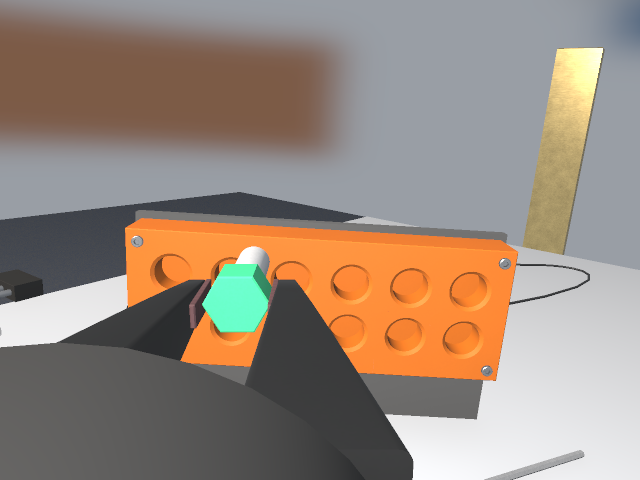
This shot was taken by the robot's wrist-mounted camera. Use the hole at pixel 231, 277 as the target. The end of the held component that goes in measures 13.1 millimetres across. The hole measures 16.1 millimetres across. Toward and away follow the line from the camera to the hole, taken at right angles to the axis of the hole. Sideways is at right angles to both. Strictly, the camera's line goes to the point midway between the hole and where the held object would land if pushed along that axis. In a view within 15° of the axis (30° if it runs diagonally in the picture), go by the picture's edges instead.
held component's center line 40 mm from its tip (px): (240, 295)
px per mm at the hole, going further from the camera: 2.1
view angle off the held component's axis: 18 degrees
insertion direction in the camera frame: [0.00, -0.25, 0.97]
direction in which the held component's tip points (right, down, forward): [0.00, -0.25, 0.97]
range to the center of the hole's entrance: 22.0 cm
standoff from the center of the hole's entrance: 10 mm
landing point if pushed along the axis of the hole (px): (256, 255)
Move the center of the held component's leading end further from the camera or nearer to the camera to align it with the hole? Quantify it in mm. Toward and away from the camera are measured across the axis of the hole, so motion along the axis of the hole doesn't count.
further, 14 mm
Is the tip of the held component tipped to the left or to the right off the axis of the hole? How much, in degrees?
0 degrees
